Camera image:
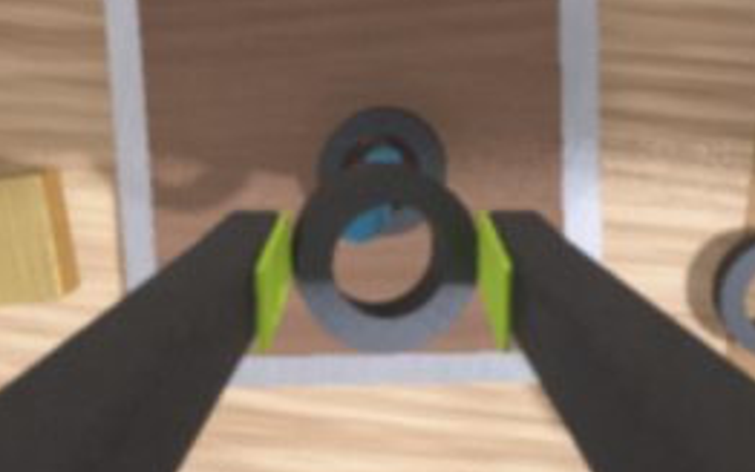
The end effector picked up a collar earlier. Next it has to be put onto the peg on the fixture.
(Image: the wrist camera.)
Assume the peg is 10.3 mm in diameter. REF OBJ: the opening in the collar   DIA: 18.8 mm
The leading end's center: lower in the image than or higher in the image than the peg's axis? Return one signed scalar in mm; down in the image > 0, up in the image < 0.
2
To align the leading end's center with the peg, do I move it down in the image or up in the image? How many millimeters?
Up, 2 mm
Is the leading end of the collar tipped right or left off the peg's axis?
Left
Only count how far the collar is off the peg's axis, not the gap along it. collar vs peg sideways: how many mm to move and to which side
5 mm, left
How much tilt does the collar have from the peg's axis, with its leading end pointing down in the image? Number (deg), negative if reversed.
-1
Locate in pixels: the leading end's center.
(378, 248)
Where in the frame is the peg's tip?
(356, 219)
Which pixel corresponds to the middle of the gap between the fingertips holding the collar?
(384, 245)
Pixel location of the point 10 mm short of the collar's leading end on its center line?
(391, 262)
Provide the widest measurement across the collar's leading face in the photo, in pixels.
179 px
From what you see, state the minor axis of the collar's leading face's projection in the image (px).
168 px
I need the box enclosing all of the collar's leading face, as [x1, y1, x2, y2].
[289, 160, 463, 334]
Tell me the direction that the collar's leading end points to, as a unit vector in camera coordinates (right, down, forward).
[-0.23, -0.14, 0.96]
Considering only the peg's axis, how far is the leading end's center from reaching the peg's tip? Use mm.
Hard to tell from nearly end-on: roughly 0 to 17 mm. A side view would help.
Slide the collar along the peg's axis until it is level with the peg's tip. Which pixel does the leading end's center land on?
(384, 231)
